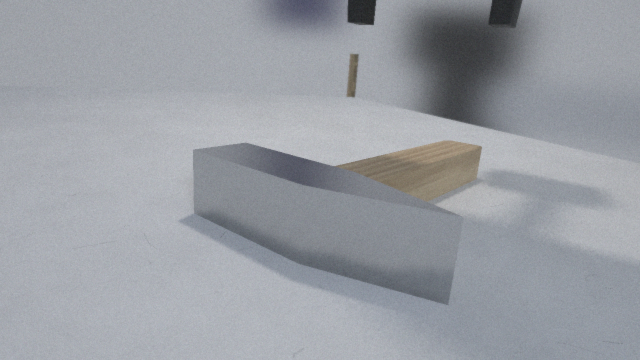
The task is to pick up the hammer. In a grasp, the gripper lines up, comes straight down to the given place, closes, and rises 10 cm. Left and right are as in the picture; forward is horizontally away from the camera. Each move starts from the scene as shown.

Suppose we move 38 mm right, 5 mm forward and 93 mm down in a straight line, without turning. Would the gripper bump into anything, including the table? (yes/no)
yes

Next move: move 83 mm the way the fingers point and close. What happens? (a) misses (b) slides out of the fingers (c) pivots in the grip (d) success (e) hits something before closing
c

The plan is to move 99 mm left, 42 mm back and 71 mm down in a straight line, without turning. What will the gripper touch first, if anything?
The hammer
